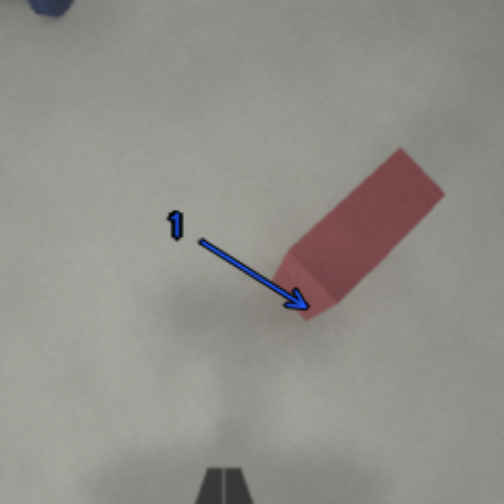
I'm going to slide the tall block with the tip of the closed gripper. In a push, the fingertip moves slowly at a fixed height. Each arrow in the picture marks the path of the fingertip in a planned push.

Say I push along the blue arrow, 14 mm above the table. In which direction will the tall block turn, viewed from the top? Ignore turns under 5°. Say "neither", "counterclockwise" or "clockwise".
counterclockwise
